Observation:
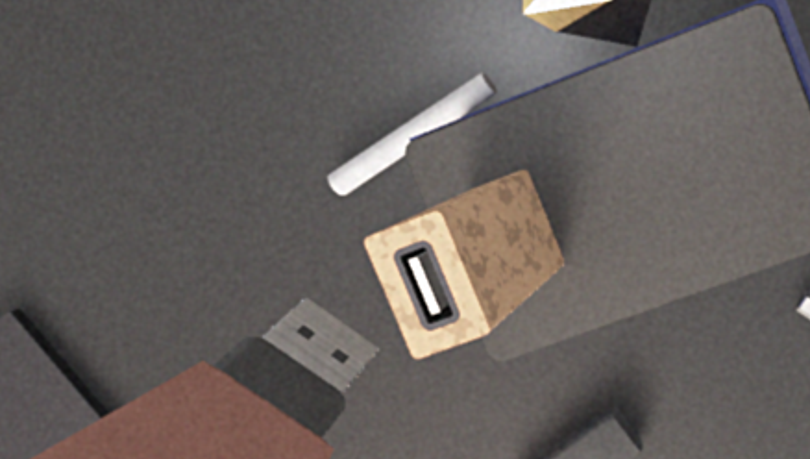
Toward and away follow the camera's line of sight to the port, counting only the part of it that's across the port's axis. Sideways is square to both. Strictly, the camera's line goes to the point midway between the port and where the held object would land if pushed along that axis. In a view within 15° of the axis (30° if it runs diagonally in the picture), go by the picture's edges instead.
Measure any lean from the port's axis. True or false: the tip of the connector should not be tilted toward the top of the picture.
True

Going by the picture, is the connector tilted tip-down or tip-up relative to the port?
tip-up

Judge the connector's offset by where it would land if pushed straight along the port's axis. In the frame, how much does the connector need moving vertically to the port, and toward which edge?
1.4 mm, toward the bottom edge

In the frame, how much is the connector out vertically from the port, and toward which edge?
1.4 mm, toward the top edge

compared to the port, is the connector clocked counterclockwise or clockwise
counterclockwise

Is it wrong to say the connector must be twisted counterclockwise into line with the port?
Yes

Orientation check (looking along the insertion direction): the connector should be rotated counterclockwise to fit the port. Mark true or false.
False

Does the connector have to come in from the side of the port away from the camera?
Yes

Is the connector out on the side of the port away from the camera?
Yes

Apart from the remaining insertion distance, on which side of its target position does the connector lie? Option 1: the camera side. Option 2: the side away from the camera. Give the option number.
2
